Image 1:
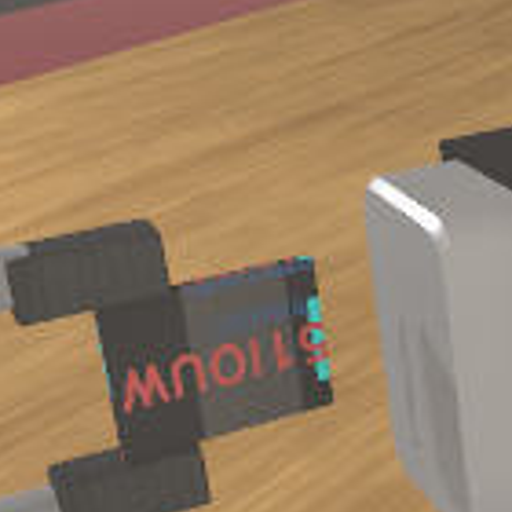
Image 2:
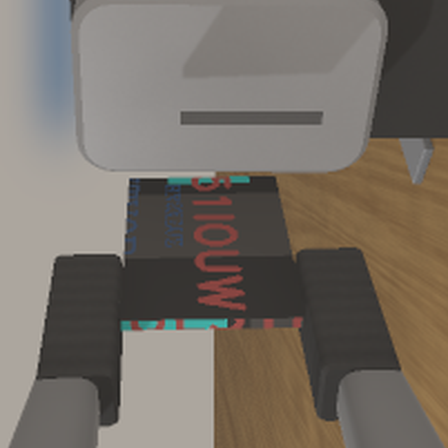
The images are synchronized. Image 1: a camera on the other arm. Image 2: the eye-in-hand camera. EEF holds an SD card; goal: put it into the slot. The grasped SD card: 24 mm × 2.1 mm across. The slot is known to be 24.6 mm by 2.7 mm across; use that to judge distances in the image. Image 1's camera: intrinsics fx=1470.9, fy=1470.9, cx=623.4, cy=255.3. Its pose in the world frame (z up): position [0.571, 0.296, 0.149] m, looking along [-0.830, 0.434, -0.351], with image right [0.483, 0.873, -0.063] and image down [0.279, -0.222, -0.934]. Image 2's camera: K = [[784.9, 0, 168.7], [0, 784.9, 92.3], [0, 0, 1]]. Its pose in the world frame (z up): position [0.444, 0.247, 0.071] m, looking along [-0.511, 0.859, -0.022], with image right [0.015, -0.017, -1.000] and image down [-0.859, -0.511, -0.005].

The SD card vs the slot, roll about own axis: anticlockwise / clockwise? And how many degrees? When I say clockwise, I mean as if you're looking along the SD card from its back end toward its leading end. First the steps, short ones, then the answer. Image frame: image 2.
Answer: Across its leading end, its midline runs from (129, 183) to (275, 180)
Matched to the slot, that would run from (129, 181) to (274, 182)
So it's rolled about 2° anticlockwise
Final answer: anticlockwise, 2°
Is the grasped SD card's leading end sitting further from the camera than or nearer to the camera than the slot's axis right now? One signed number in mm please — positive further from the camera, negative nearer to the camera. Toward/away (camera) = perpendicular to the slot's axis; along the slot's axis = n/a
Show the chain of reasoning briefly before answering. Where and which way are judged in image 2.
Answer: Image 2: leading end at (202, 181), slot at (251, 118)
Image 1: leading end at (321, 329), slot at (407, 377)
Let g be the gap along the axis, d the offset away from image 2's camera, and s the offset to the right in image 2
s ≈ -9.7 mm
In image 2 it looks 8.7 mm out along the axis: 0.55 g + 0.83 d + 0.05 s = 8.7
In image 1 it looks 10.6 mm out along the axis: 0.96 g + 0.27 d + 0.08 s = 10.6
Solving: g = 10.7 mm, d = 4.0 mm
Final answer: 4.0
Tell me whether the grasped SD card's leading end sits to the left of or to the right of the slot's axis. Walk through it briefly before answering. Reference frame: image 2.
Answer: Leading end at (202, 181), slot at (251, 118)
Gap along the axis ≈ 10.7 mm
Pushed straight in, it lands at (199, 144)
Its miss has a component of 55.8 px to the left
Scale that way ≈ 5.73 px/mm
Offset = 55.8 / 5.73 = 9.7 mm
Final answer: left
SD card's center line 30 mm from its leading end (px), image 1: (122, 380)
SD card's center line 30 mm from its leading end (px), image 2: (211, 313)
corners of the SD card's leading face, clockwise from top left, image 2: (129, 177), (275, 175), (274, 185), (129, 188)
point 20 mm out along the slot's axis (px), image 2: (265, 189)
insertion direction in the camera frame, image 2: [-0.02, -0.51, 0.86]
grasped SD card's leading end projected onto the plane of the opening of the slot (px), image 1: (387, 312)
